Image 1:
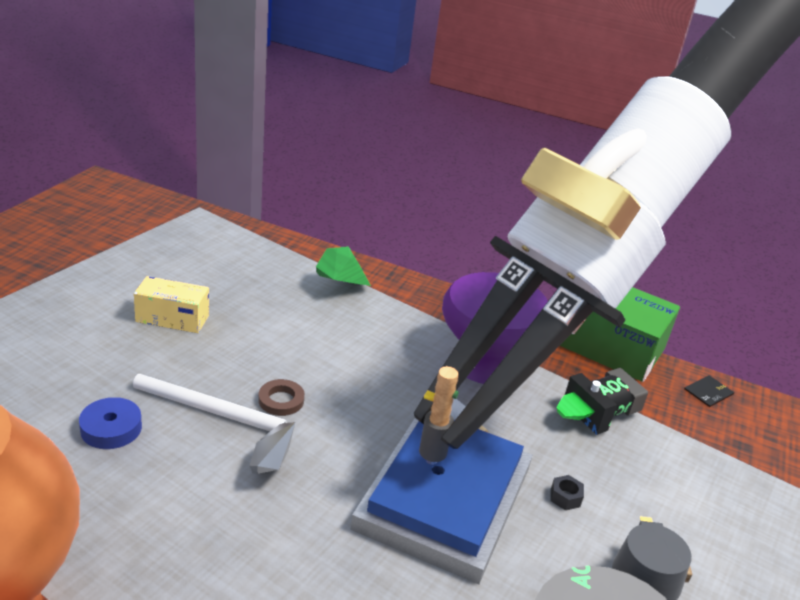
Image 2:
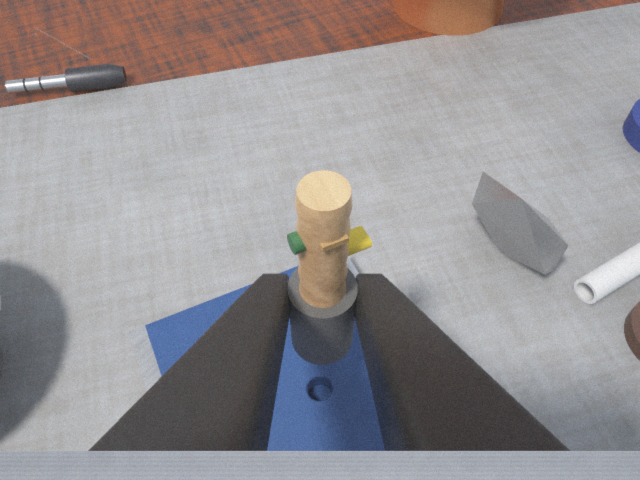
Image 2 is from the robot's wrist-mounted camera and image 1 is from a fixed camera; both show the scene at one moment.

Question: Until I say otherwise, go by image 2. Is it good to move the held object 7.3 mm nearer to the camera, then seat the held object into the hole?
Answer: Yes. It's already straight, so go ahead.
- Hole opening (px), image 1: (438, 469)
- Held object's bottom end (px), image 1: (431, 460)
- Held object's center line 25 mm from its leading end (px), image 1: (437, 429)
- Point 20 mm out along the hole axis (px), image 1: (442, 446)
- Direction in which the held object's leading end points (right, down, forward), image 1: [-0.12, 0.82, 0.55]
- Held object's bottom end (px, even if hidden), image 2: (321, 347)
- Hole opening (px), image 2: (319, 388)
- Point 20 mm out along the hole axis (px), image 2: (319, 359)
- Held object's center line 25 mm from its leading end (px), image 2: (322, 303)
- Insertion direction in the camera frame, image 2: [0.00, 0.60, 0.80]
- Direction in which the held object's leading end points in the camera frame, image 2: [0.00, 0.60, 0.80]
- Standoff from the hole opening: 11.9 mm
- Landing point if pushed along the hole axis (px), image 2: (321, 365)
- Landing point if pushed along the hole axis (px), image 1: (428, 474)
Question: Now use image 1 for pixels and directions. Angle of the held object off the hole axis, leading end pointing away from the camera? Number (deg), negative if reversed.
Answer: 0
